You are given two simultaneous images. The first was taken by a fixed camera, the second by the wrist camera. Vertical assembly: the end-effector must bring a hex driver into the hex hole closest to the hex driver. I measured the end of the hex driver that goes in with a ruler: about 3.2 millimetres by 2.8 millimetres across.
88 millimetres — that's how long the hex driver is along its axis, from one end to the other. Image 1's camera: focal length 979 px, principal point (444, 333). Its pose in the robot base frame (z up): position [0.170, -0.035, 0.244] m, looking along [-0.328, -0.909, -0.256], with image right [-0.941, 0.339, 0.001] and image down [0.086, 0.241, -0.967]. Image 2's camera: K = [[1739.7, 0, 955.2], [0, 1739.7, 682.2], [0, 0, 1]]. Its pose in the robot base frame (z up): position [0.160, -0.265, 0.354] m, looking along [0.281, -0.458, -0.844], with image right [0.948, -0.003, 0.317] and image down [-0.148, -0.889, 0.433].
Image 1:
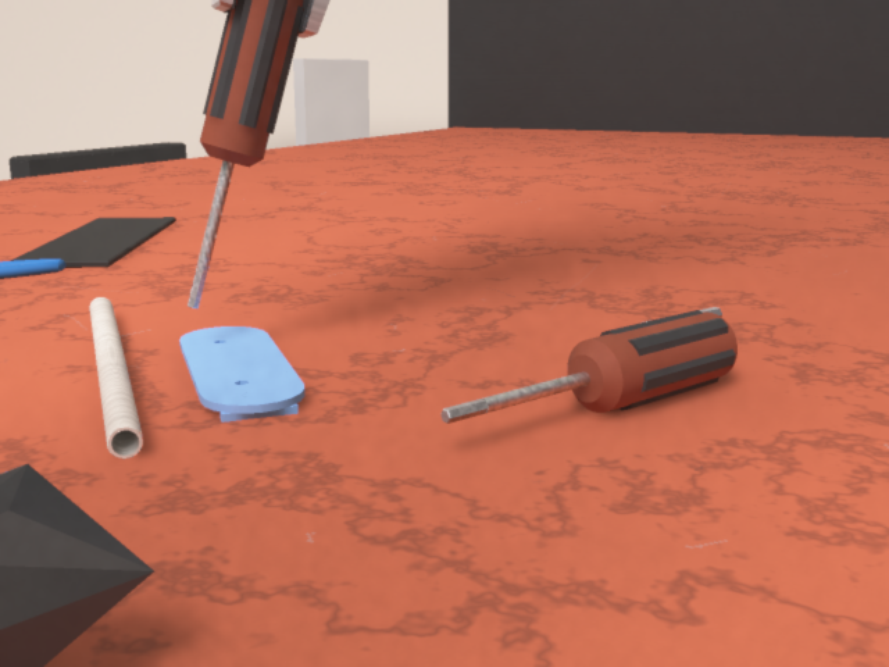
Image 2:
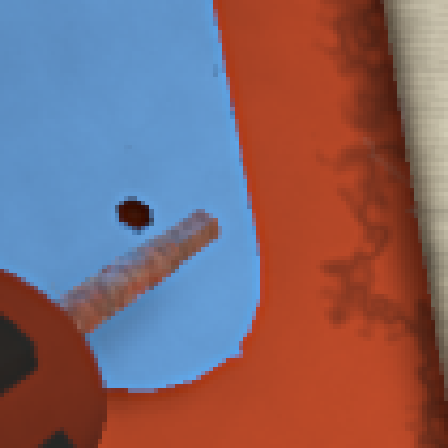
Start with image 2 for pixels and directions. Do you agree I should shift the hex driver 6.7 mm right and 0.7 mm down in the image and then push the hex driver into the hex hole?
No. That move goes the wrong way. Tilt the hex driver's back end 17.1 degrees right, pivoting on its tip. Shift the hex driver 6.7 mm left and 0.7 mm down in the image. Then slide it straight in.
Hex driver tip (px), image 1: (192, 307)
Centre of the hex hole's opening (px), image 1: (220, 341)
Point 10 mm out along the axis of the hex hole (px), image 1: (217, 306)
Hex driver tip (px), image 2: (204, 226)
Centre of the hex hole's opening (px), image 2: (134, 215)
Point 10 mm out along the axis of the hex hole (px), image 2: (124, 238)
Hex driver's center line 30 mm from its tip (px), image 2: (60, 324)
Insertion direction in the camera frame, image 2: [-0.32, -0.43, 0.84]
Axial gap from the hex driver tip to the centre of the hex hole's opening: 10.4 mm
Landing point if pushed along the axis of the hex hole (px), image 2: (209, 203)
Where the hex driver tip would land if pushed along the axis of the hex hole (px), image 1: (195, 344)

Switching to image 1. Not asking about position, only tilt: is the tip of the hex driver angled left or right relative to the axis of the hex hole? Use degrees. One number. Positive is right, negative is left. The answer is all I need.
-16.9

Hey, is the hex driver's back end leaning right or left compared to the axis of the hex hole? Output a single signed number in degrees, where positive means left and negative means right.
-16.9

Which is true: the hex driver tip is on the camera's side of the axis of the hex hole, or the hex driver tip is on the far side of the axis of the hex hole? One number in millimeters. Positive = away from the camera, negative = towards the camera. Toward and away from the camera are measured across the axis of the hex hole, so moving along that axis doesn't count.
-1.3

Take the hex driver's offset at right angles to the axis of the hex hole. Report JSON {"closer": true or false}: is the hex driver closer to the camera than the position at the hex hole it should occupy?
{"closer": true}
